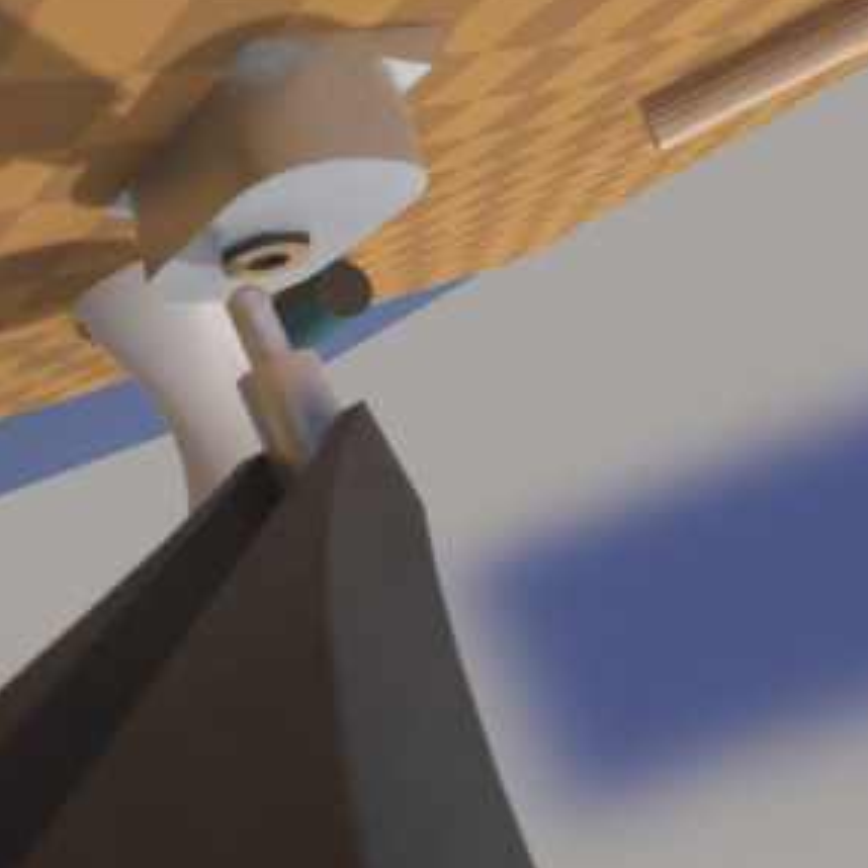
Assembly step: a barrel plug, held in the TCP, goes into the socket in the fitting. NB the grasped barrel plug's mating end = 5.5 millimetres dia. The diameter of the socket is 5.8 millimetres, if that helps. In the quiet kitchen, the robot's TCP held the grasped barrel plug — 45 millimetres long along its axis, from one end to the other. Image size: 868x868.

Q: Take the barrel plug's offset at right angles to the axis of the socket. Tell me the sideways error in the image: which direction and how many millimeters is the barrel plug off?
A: Left, 4.0 mm

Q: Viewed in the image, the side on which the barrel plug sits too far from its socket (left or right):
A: Left

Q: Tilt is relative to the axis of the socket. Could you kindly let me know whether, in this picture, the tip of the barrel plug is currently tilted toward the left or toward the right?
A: The tip is tilted toward the left.

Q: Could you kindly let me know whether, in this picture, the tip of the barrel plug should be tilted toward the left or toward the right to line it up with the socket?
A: The tip should be tilted toward the right.
